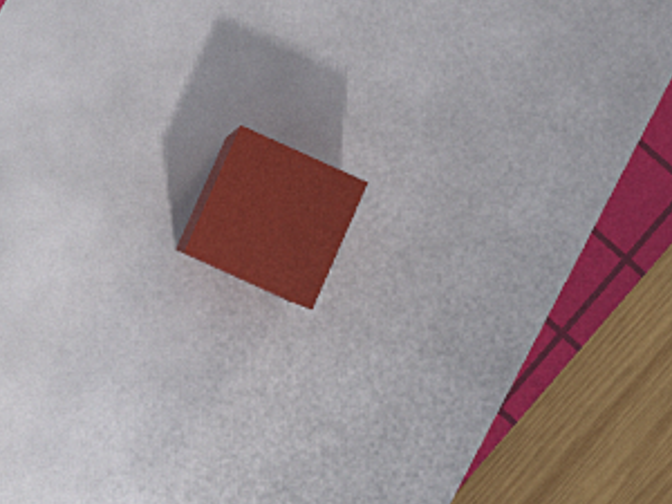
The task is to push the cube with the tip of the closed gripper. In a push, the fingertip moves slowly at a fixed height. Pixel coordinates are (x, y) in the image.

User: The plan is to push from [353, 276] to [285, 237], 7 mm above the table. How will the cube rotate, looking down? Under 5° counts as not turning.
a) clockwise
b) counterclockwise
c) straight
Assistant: c
